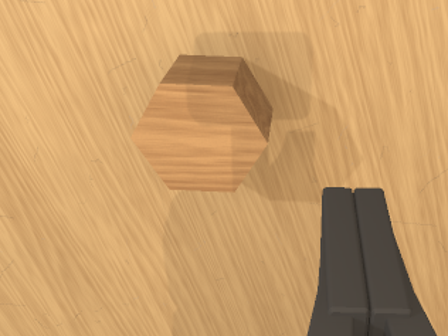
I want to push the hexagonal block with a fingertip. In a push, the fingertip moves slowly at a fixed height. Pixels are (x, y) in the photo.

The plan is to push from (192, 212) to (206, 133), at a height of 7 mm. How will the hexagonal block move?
It slides along with almost no turn.
